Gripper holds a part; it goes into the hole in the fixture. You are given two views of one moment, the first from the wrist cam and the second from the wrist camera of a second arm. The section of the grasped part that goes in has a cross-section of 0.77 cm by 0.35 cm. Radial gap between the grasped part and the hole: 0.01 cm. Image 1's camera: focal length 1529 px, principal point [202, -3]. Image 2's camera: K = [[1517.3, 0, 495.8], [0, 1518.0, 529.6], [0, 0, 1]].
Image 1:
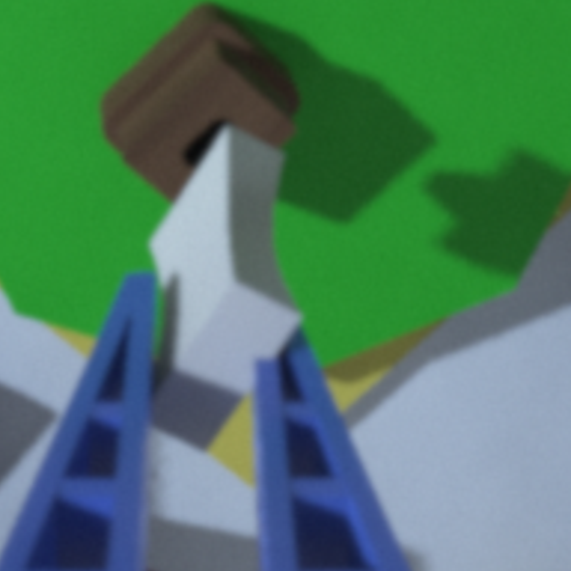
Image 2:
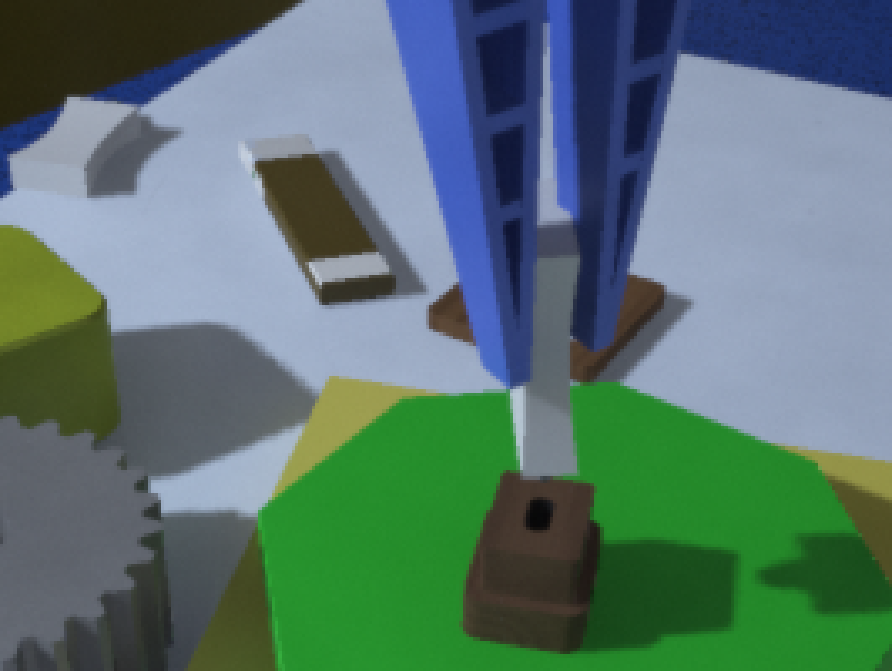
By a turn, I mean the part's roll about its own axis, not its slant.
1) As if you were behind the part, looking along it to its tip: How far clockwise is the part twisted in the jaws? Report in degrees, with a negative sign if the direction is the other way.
31
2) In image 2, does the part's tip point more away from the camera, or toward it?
away
